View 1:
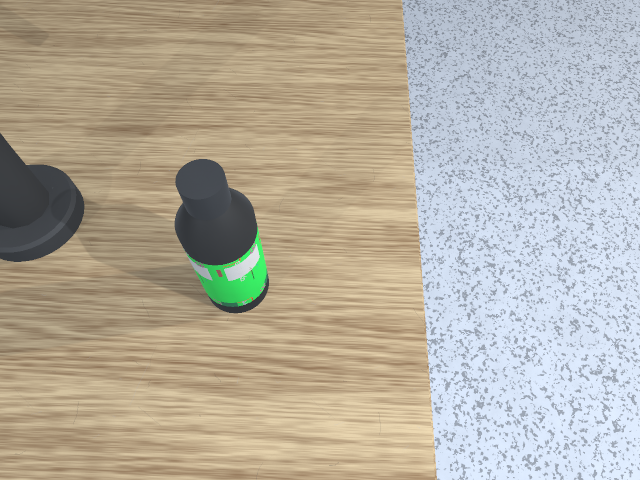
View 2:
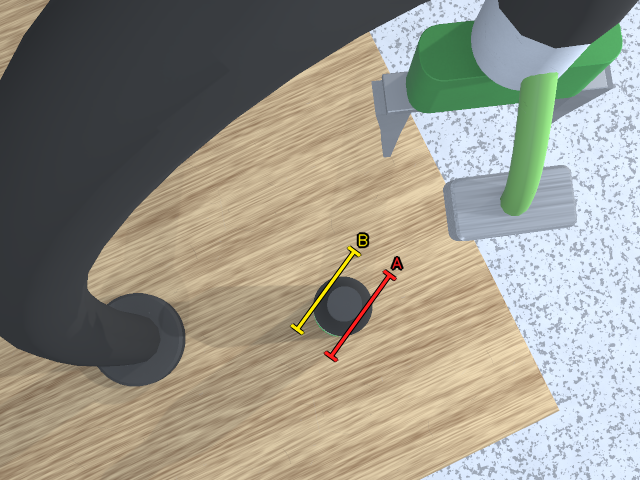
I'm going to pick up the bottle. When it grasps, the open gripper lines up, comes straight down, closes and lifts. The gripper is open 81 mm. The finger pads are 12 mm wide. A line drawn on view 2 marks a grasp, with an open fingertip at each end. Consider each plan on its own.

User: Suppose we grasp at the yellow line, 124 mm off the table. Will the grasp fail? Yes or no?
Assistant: Yes

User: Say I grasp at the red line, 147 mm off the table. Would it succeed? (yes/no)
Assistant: no
